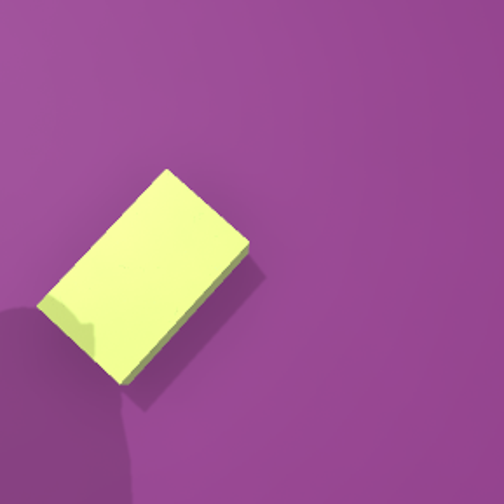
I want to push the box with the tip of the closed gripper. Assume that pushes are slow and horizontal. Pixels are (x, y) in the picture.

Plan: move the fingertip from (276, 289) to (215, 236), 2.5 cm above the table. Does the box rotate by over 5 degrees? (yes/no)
yes
